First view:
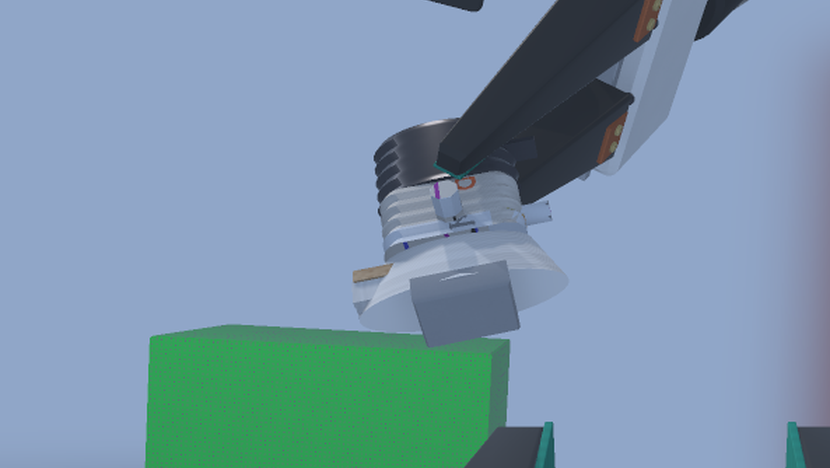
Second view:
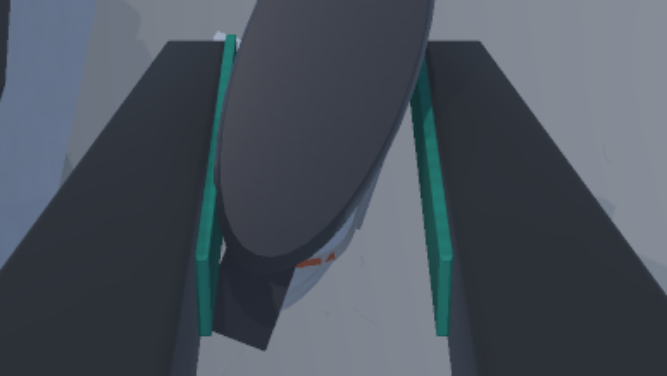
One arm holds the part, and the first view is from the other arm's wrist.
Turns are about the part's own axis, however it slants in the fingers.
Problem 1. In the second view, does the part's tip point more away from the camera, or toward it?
Away
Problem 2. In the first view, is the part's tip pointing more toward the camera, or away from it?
Toward
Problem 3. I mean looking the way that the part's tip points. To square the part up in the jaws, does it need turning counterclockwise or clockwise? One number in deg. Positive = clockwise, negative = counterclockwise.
-20.0
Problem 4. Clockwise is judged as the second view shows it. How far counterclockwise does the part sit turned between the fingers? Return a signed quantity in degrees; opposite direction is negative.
-20.0
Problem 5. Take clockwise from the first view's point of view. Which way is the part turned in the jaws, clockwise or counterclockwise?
Counterclockwise
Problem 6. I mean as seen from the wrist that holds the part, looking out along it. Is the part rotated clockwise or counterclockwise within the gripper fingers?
Clockwise
